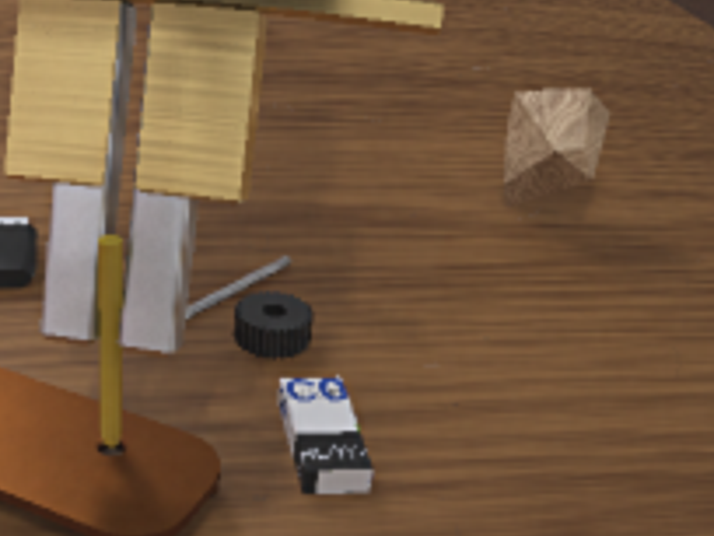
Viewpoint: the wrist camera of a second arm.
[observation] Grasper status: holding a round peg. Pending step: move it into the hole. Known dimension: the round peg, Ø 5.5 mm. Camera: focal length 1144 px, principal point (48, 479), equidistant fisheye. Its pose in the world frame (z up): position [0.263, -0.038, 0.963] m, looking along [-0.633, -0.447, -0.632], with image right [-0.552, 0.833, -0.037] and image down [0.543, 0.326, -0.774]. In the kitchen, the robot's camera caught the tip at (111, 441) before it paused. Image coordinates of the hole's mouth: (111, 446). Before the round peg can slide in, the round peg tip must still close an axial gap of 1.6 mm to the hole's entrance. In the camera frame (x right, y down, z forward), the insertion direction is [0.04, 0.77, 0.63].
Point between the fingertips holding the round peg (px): (111, 345)
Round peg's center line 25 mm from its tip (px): (111, 357)
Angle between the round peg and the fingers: 23 deg
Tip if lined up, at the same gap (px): (111, 441)
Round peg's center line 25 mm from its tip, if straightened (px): (111, 357)
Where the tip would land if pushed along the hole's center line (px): (111, 446)

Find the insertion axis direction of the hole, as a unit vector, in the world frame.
[0.00, 0.00, -1.00]

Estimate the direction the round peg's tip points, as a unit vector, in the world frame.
[0.00, 0.00, -1.00]

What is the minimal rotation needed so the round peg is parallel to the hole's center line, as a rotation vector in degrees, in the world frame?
[0, 0, 0]

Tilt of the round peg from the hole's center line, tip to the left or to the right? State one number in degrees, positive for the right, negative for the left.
0

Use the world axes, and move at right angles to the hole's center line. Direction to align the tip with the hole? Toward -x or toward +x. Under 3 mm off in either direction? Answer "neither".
neither
